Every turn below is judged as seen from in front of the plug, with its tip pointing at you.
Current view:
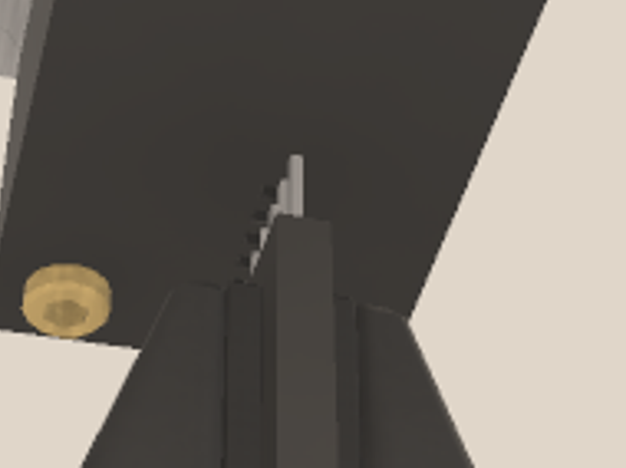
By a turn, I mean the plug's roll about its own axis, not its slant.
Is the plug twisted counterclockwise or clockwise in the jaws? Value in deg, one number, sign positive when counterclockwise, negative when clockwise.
2
